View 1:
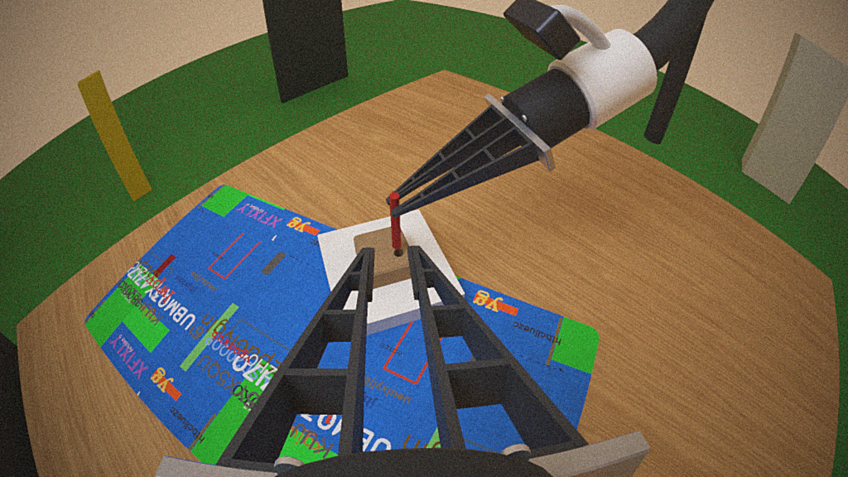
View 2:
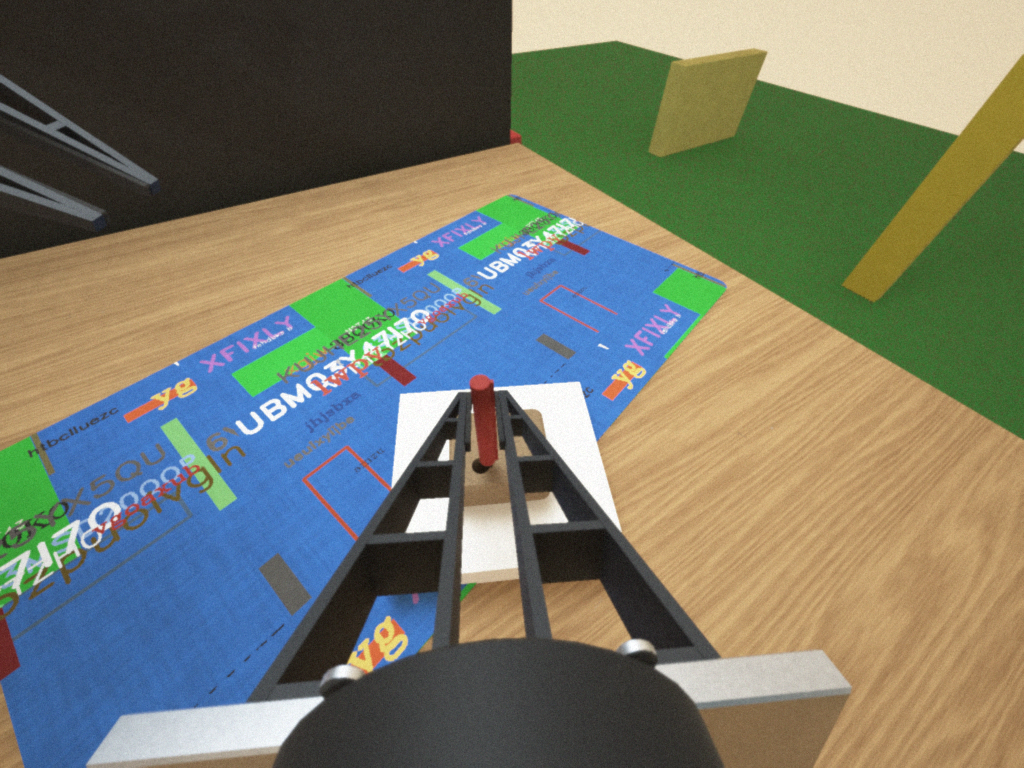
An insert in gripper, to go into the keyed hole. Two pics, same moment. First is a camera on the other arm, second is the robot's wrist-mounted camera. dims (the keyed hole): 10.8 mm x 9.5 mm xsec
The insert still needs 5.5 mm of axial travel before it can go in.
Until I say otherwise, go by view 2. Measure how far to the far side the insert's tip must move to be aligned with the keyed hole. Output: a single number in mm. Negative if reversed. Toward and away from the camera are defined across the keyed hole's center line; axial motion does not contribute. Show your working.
View 2: tip at x=487, y=459, keyed hole at x=480, y=465
View 1: tip at x=396, y=246, keyed hole at x=398, y=252
Let g be the gap along the axis, d the offset away from view 2's camera, and s the offset to the right in view 2
s ≈ 3.8 mm
In view 2 it looks 2.9 mm out along the axis: 0.48 g + 0.88 d - 0.02 s = 2.9
In view 1 it looks 6.3 mm out along the axis: 0.66 g - 0.21 d + 0.72 s = 6.3
Solving: g = 5.5 mm, d = 0.4 mm
Answer: -0.4

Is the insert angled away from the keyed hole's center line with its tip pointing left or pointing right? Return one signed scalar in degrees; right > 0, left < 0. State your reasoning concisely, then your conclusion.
Tip at x=487, y=459
50 mm back along its center line: x=481, y=399
If it were straight, that would be at x=484, y=399
The difference has a component of 2.8 px left
At about 2.39 px/mm, that's 2.8 / 2.39 = 1.2 mm
Its rear end leans asin(1.2 / 50) = 1° that way, so its tip points right
Answer: 1

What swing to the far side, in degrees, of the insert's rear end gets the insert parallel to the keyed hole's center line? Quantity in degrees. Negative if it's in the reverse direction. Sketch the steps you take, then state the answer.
If it were straight, the insert would be seen about 29° from end-on
It's seen about 30° from end-on
Its rear end leans 30 - 29 = 1° to the far side, so its tip points to the near side
Answer: -1
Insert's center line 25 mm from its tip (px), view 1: x=395, y=227
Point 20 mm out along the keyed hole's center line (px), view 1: x=397, y=237
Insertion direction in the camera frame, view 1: [0.00, 0.68, 0.73]
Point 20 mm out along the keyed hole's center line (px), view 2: x=479, y=445
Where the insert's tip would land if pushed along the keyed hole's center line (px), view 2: x=487, y=464
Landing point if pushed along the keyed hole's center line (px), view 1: x=397, y=250
